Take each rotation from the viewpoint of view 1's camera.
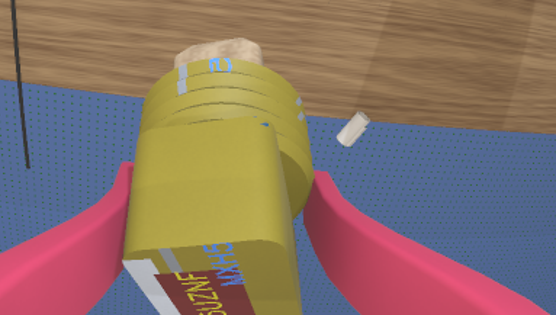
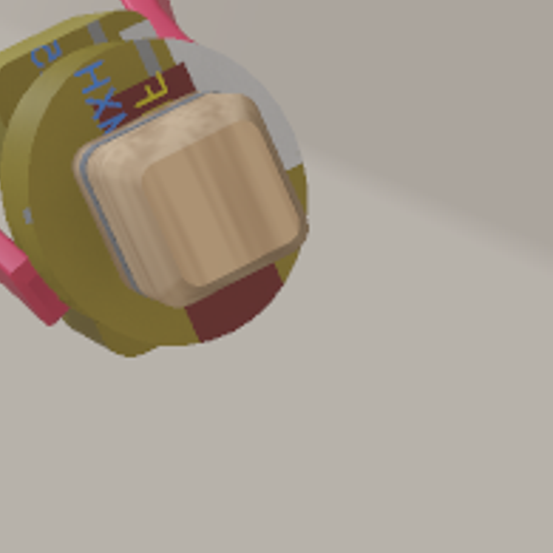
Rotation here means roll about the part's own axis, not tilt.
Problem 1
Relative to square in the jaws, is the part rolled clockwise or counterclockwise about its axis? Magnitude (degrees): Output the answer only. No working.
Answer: counterclockwise, 16°
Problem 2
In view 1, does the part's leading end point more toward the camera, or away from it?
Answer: away
